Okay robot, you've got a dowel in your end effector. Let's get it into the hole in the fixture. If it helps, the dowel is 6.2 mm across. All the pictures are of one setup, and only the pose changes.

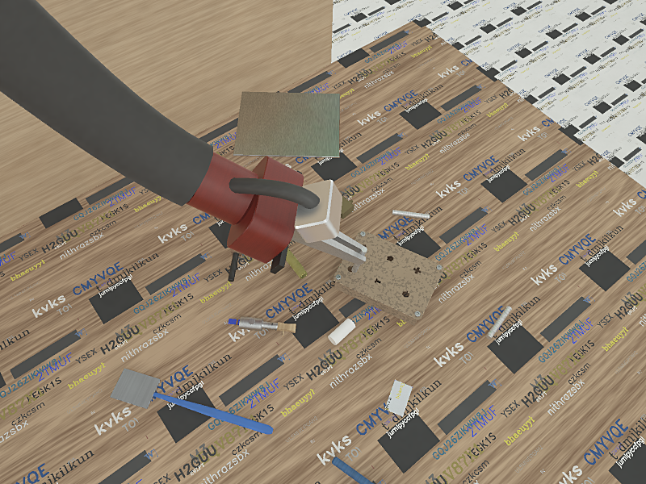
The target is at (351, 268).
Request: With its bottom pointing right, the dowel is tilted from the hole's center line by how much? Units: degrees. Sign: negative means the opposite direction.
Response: -9
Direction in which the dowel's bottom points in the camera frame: [-0.18, 0.53, 0.83]

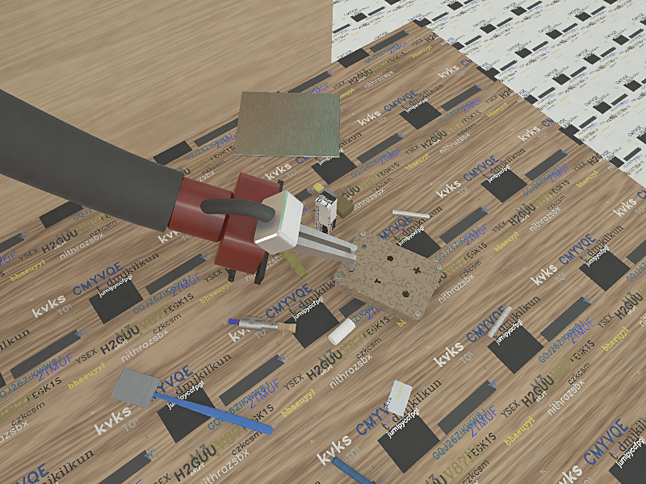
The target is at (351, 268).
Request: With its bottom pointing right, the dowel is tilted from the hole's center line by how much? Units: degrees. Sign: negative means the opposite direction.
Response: 0
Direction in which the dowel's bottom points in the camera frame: [-0.01, 0.52, 0.86]

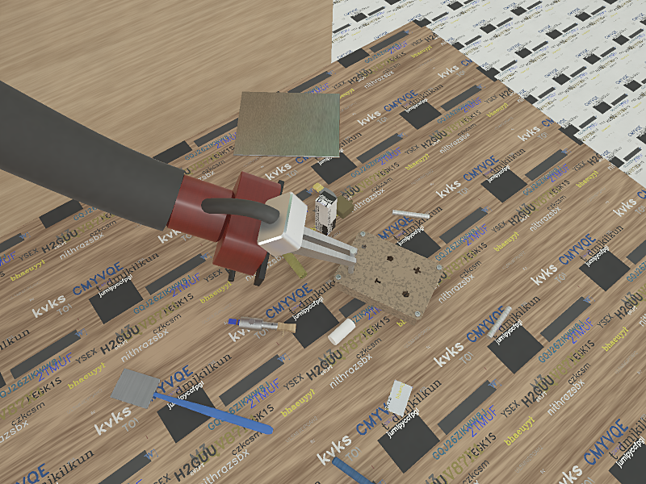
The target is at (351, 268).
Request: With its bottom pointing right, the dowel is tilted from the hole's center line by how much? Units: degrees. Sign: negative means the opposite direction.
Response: 0
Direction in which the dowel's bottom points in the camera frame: [-0.01, 0.52, 0.86]

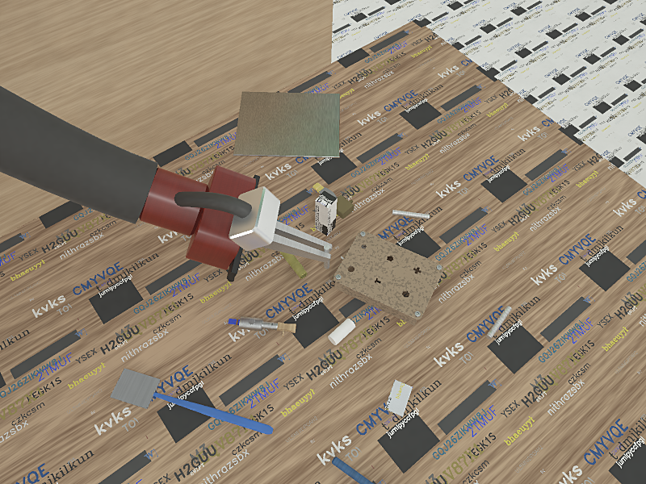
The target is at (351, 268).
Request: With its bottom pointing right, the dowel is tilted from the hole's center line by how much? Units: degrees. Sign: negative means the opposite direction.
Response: 1
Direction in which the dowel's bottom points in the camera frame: [0.00, 0.49, 0.87]

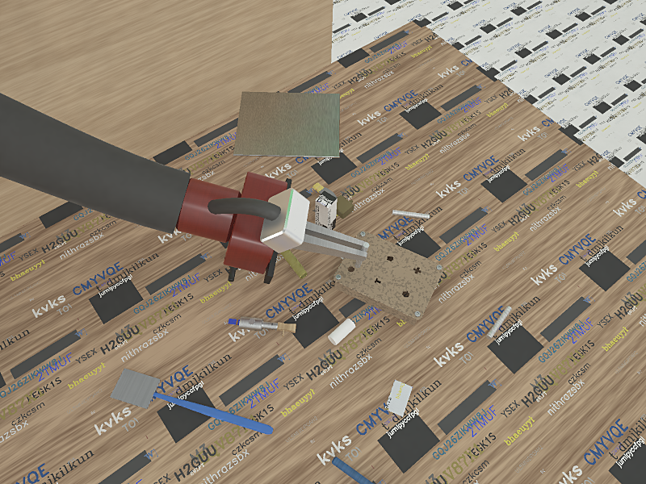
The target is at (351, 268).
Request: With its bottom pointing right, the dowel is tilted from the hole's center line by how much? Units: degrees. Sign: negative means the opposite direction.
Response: -7
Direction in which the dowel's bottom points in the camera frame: [-0.14, 0.51, 0.85]

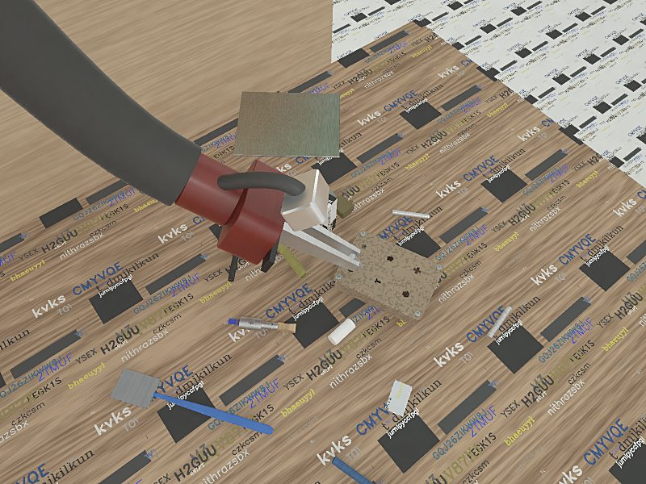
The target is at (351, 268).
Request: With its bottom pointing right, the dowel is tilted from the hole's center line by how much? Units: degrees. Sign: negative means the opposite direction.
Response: 13
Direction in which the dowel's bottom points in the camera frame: [0.26, 0.28, 0.92]

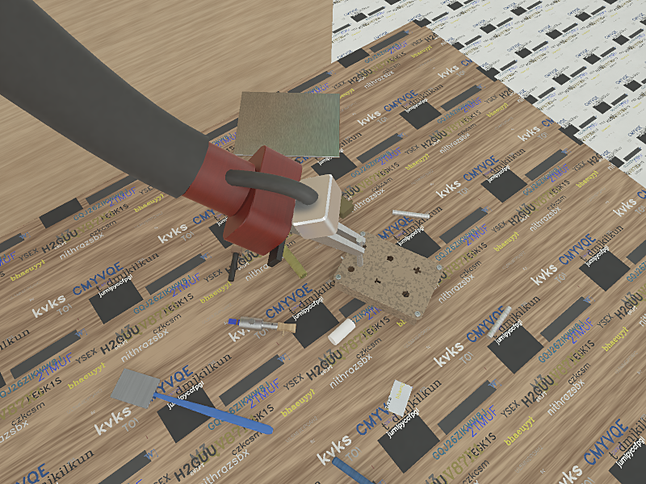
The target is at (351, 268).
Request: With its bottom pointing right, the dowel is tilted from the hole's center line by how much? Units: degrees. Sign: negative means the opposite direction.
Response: 5
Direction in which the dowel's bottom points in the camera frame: [0.07, 0.60, 0.80]

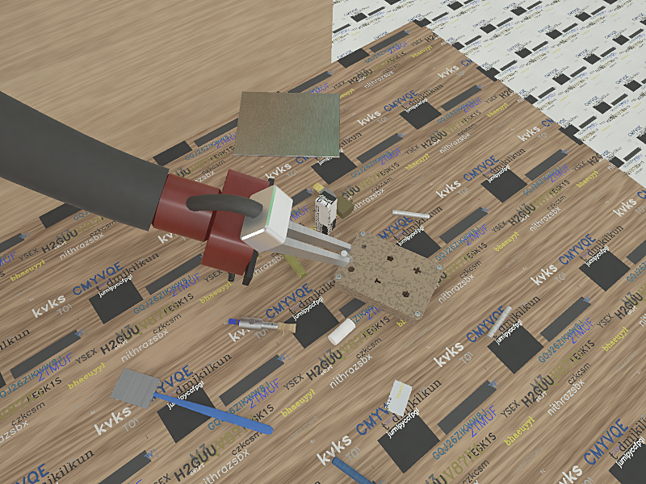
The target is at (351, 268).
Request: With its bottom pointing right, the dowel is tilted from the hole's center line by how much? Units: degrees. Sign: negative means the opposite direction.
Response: 9
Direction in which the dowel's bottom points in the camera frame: [0.19, 0.17, 0.97]
